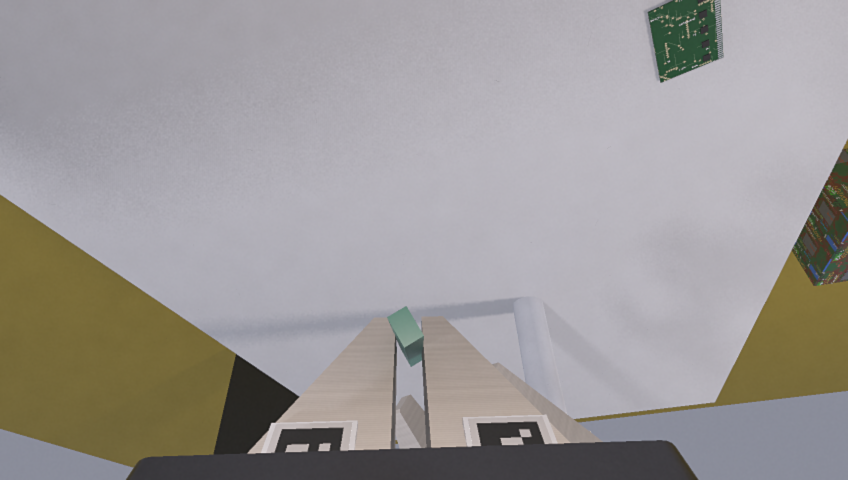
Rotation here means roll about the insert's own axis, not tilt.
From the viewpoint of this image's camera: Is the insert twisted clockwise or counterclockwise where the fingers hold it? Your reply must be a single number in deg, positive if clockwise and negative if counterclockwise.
-29
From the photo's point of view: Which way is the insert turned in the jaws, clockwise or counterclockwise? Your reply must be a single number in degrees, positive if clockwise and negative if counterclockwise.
-29
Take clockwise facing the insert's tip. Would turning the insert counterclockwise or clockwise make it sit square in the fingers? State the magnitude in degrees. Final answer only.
counterclockwise, 29 degrees
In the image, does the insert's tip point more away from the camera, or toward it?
away
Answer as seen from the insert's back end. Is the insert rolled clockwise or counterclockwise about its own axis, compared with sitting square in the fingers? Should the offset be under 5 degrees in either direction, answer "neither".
counterclockwise
